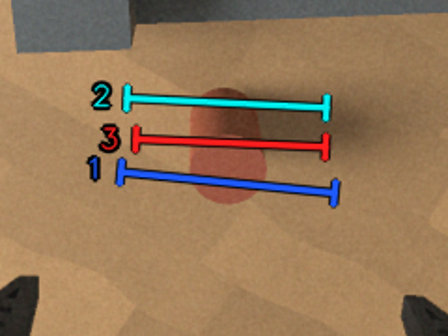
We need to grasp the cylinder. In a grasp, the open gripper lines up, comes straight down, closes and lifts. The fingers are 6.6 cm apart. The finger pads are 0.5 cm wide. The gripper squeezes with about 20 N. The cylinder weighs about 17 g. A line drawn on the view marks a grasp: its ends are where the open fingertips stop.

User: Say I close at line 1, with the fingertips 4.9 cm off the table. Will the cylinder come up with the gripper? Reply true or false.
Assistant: false
